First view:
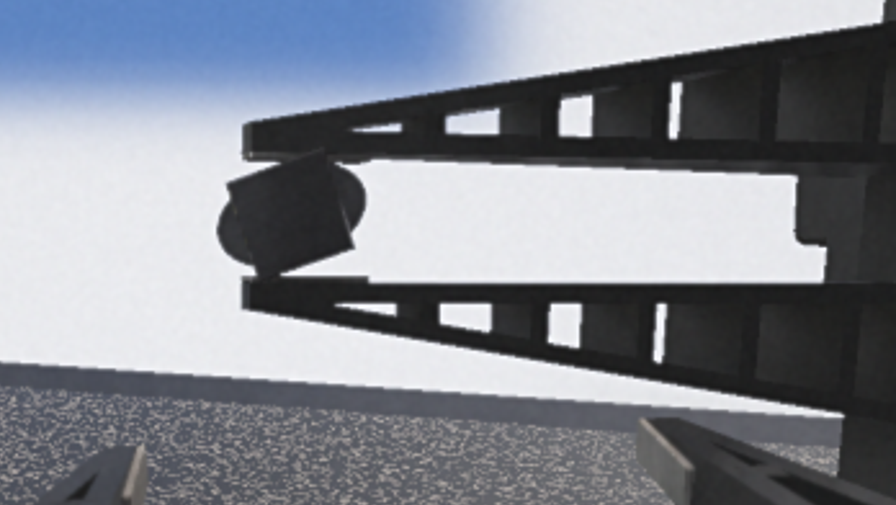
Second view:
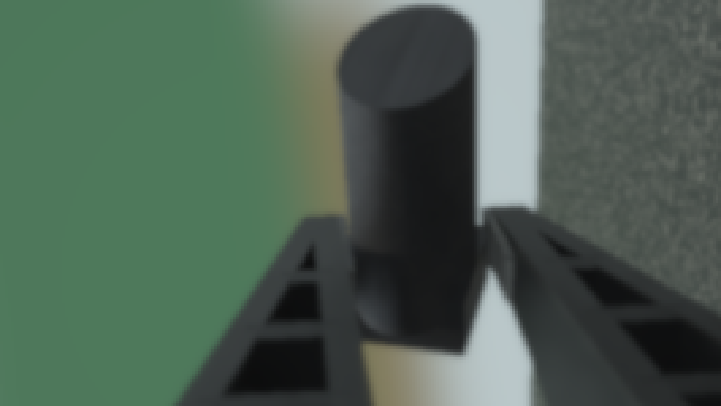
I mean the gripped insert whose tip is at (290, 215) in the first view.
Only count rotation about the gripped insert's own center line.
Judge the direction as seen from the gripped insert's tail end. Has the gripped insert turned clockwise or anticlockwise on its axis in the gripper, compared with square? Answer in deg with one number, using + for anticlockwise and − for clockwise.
-19
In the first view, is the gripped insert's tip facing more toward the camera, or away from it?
Toward
